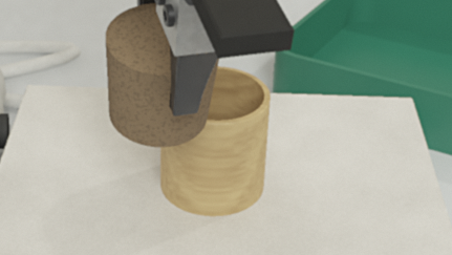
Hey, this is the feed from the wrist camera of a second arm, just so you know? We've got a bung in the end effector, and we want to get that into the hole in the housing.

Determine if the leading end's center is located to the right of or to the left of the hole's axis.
left
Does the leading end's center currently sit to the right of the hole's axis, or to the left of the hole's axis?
left
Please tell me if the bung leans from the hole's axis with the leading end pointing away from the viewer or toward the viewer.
away
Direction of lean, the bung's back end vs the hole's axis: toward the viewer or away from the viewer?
toward
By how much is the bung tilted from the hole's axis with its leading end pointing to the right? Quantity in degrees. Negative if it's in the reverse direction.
-3
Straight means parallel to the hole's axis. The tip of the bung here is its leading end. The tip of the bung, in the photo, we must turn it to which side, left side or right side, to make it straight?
right
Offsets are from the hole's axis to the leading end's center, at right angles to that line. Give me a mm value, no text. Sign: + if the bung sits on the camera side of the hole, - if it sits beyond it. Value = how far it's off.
20.1
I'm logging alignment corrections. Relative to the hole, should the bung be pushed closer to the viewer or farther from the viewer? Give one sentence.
It should be pushed farther from the viewer.
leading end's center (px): (158, 112)
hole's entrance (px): (216, 93)
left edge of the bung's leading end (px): (109, 109)
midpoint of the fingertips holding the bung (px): (166, 66)
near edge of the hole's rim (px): (216, 120)
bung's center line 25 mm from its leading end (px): (163, 43)
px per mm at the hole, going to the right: 3.3
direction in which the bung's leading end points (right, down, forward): [-0.11, 0.79, 0.60]
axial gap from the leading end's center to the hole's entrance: 5.8 mm
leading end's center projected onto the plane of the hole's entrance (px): (158, 129)
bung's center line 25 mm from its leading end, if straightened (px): (159, 34)
